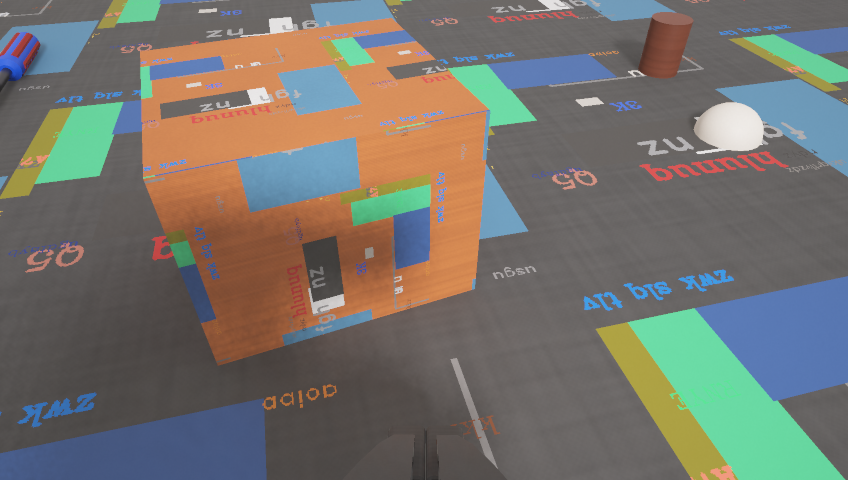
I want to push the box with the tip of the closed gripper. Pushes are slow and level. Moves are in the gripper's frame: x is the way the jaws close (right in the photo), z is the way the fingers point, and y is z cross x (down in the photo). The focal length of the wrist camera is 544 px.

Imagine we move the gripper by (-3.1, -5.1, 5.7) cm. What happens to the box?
It slides along with almost no turn.
